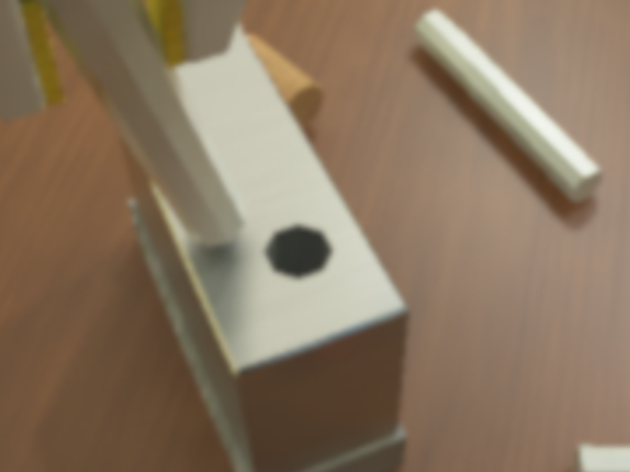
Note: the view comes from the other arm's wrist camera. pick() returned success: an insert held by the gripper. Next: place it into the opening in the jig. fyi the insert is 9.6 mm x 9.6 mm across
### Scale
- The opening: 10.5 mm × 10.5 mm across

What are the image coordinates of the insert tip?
(215, 218)

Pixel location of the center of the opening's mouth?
(298, 251)

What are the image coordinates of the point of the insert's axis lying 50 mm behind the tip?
(115, 45)

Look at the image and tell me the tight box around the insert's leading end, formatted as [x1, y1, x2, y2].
[186, 190, 244, 246]

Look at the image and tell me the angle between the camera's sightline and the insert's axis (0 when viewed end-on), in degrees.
28°

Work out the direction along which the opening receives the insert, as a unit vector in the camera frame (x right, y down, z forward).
[0.01, 0.68, 0.73]

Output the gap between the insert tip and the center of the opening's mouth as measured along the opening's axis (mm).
4.2 mm

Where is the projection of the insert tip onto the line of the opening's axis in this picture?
(297, 235)

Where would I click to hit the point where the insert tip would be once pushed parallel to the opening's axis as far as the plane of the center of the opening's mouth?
(217, 233)

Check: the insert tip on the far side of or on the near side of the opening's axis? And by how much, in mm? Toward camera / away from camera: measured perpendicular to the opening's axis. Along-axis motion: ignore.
far side, 5.3 mm

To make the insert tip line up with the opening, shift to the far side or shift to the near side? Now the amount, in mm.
near side, 5.3 mm

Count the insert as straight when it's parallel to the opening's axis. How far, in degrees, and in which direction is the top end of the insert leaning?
9° to the left

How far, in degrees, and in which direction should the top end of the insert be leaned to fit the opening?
9° to the right

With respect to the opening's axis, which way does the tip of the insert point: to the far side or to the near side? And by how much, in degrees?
far side, 14°
